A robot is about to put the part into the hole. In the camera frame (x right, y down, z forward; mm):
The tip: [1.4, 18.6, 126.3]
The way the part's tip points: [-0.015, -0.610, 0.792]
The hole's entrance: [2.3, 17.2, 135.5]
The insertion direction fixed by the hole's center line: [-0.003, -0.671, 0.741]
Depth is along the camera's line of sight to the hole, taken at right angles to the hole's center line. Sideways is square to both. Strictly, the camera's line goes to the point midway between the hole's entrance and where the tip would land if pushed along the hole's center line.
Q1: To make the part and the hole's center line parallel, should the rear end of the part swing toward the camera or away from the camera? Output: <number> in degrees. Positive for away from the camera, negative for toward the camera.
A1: 5
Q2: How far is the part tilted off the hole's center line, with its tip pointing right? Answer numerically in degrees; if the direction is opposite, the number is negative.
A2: -1
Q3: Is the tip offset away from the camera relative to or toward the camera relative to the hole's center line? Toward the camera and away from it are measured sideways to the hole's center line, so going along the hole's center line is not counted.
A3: toward
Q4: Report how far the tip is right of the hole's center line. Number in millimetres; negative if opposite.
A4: -1
